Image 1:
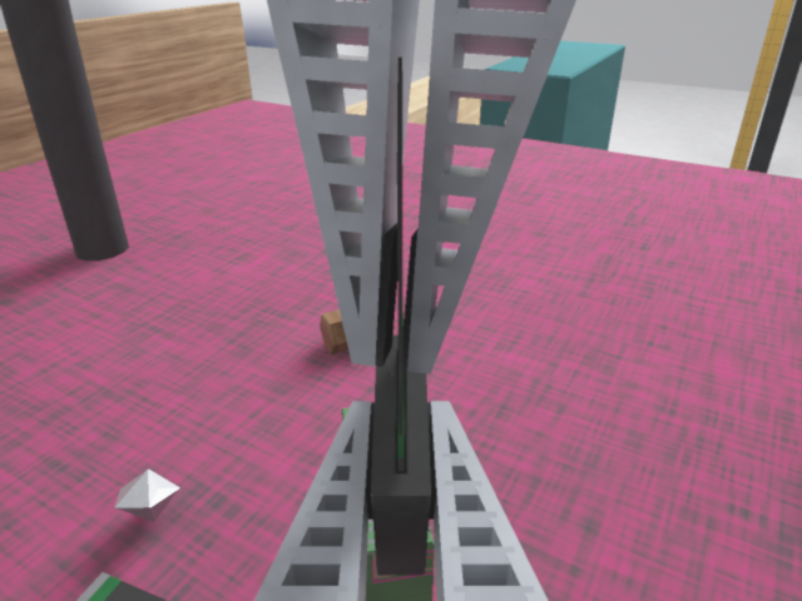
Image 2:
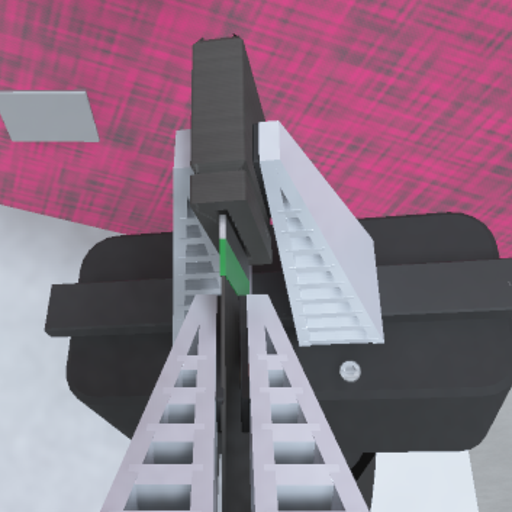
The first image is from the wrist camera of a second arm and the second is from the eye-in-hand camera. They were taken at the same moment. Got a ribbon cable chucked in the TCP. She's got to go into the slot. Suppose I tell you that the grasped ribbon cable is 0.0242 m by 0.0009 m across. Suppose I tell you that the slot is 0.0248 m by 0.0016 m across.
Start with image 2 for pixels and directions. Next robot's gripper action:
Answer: It's lined up and straight, so guide it straight in.

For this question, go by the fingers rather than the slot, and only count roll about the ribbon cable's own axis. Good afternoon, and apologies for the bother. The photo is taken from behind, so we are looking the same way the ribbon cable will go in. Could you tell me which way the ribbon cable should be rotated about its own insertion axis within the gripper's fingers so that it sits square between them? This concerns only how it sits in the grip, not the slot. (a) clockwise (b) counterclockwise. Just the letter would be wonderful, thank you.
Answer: a

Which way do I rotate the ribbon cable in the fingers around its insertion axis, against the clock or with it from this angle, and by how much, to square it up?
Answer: With the clock, 10°
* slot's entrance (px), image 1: (401, 406)
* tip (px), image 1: (401, 406)
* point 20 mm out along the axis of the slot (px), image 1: (401, 325)
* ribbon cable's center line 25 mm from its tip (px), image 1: (400, 300)
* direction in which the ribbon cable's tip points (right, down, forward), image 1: [0.00, 0.71, 0.70]
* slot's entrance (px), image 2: (235, 237)
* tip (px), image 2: (235, 240)
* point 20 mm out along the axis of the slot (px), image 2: (236, 353)
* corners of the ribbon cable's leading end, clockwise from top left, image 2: (219, 215), (225, 214), (248, 261), (243, 261)
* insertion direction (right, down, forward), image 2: [0.00, -0.90, 0.44]
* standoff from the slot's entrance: 0 mm
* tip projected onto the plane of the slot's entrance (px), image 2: (235, 237)
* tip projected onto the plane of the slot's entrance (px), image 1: (401, 407)

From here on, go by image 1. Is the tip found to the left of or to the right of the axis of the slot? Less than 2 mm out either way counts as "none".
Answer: none
